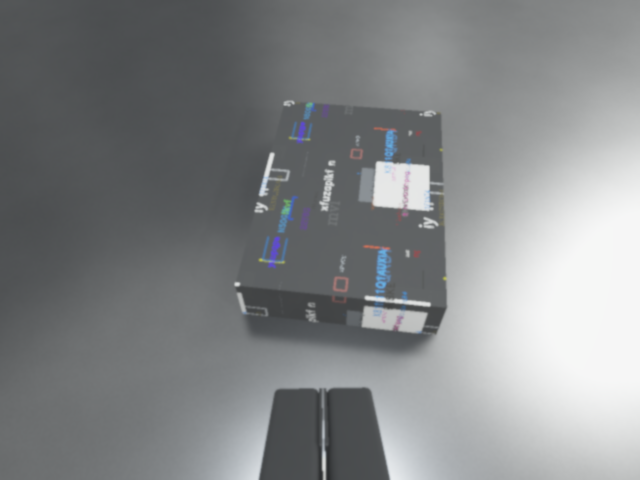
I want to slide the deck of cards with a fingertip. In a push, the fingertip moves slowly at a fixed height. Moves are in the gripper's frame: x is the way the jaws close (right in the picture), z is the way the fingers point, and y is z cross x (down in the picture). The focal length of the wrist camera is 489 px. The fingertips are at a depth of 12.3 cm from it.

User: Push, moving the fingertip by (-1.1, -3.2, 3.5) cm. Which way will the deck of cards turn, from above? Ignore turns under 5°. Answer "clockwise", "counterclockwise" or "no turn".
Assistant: clockwise
